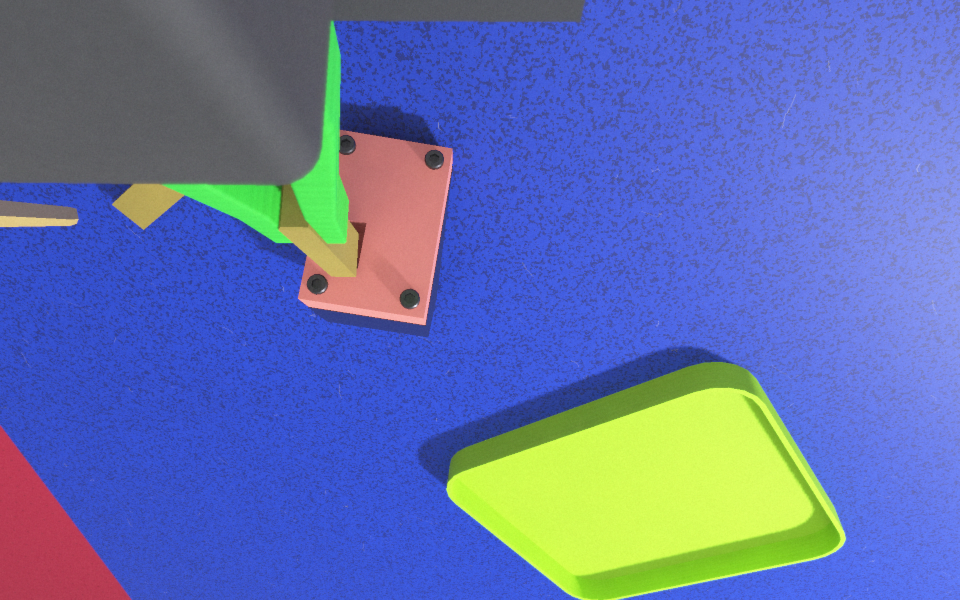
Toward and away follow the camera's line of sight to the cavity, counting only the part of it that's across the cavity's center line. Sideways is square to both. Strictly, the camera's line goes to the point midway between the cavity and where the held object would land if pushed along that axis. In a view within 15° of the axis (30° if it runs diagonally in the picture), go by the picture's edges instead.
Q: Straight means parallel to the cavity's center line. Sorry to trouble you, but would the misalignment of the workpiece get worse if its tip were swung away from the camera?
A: No
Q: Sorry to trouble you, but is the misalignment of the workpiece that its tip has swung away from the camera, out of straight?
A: No
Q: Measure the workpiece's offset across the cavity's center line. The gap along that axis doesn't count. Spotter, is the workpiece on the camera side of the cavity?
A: Yes
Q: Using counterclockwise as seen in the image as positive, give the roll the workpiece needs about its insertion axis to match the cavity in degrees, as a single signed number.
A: -8
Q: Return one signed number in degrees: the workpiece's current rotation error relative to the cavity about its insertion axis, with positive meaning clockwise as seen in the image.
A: -8
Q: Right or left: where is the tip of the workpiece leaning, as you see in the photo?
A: right
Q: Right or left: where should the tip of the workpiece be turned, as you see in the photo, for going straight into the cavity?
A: left
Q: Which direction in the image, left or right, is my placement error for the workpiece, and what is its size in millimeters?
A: Left, 3 mm
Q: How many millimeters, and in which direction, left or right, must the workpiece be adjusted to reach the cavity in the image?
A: 3 mm, right
